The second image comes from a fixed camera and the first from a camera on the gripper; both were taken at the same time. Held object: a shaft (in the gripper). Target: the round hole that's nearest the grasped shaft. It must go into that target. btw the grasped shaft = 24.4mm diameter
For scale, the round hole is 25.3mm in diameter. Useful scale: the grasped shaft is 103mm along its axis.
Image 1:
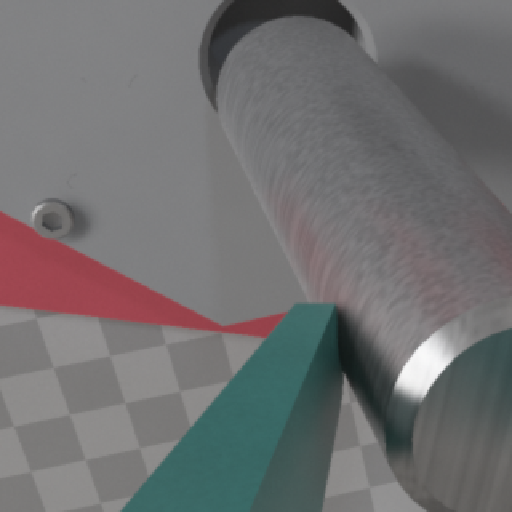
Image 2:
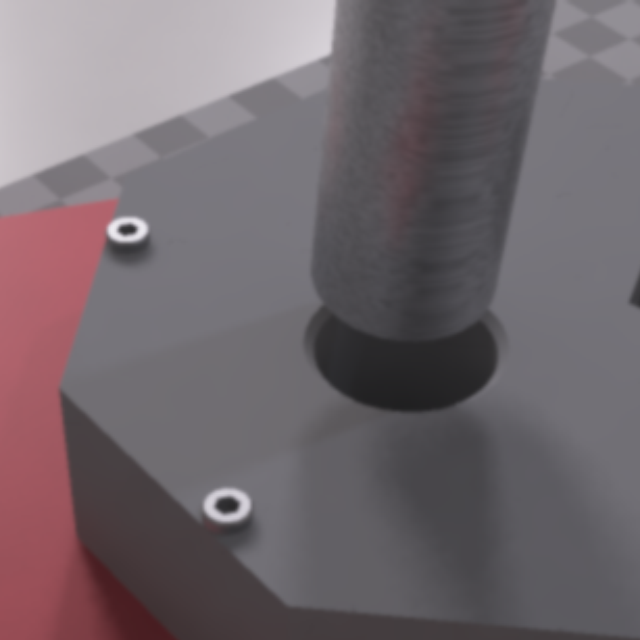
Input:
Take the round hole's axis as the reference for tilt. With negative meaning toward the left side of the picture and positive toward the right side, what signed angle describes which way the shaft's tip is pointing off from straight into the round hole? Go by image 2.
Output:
-4°

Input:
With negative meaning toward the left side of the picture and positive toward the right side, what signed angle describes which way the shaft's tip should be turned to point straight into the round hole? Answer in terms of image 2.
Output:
+4°

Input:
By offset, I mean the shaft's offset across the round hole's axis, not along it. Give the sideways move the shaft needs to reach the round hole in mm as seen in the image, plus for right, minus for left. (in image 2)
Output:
+1.1 mm

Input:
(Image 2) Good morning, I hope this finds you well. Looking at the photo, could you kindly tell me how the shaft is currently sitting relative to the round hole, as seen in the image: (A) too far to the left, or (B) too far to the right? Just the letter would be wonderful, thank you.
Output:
A

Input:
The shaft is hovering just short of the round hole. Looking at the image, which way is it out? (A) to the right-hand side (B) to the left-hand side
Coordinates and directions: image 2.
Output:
B

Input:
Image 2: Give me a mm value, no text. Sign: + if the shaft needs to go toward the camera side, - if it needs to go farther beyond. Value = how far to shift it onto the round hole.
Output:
-0.8

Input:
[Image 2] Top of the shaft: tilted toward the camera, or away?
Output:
Toward

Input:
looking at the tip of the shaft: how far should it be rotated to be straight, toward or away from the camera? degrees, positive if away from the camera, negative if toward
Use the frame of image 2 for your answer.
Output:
-6°
